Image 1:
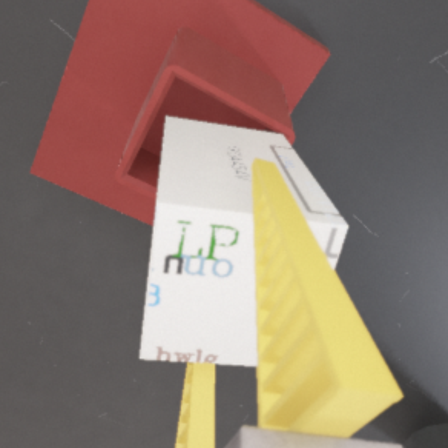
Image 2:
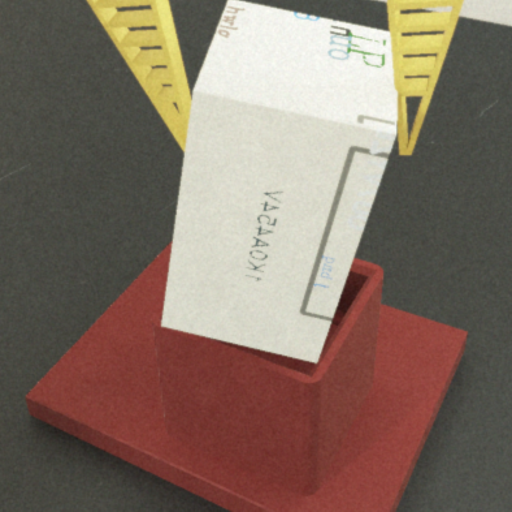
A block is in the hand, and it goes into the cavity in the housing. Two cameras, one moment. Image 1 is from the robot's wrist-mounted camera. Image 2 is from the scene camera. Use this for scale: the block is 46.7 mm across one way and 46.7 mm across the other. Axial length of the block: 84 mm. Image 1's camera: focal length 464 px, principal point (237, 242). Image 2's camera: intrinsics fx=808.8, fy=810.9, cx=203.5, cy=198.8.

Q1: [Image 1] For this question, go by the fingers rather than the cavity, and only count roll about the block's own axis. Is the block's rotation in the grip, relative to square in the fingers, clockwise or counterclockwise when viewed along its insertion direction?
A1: Counterclockwise
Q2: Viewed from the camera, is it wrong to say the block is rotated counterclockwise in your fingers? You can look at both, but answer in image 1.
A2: No
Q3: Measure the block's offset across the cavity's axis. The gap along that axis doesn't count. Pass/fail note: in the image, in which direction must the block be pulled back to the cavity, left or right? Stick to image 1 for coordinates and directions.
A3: Left
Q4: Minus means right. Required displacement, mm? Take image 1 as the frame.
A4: 6.3 mm
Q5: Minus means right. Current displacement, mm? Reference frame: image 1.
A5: -6.3 mm
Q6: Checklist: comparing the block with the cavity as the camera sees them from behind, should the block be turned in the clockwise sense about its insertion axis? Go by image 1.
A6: Yes
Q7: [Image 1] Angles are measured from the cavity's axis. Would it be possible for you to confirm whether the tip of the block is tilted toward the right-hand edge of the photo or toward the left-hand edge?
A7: It is tilted toward the left-hand edge.
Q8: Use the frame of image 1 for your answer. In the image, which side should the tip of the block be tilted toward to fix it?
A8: Right
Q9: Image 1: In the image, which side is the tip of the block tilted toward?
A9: Left
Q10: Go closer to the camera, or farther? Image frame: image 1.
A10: Closer.
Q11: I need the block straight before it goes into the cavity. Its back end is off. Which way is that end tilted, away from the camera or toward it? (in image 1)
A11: Toward the camera.
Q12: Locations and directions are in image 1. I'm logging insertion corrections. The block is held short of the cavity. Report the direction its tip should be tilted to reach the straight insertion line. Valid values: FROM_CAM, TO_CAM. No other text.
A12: TO_CAM
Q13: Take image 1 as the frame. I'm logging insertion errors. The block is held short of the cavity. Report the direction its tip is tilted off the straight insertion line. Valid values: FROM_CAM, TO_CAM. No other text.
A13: FROM_CAM
